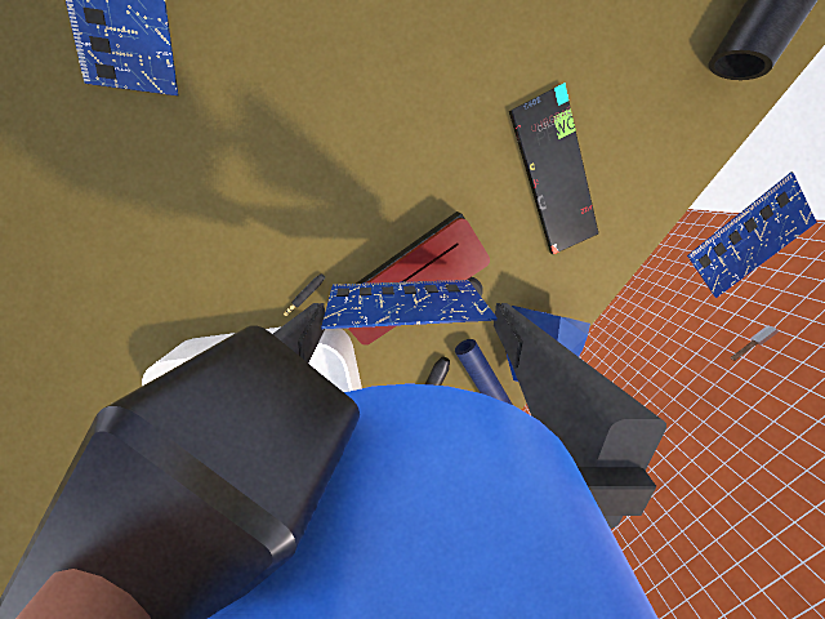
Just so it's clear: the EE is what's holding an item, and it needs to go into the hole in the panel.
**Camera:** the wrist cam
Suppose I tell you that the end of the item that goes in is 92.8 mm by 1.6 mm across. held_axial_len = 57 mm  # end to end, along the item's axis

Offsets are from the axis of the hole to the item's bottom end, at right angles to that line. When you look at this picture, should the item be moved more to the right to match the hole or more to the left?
right

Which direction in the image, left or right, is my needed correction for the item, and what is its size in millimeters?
Right, 3.1 mm

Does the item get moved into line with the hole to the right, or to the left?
right

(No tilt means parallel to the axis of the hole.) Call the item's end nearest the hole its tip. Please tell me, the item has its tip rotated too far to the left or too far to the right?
Too far to the left.

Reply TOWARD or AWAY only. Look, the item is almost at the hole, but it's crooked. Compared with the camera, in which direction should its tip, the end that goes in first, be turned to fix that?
AWAY

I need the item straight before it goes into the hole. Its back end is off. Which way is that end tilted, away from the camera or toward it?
Away from the camera.

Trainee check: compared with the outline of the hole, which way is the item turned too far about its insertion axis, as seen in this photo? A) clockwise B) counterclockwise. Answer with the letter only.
A

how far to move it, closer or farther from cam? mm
farther, 4.4 mm

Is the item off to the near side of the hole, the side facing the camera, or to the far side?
near

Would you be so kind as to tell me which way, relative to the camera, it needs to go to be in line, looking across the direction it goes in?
Away from the camera
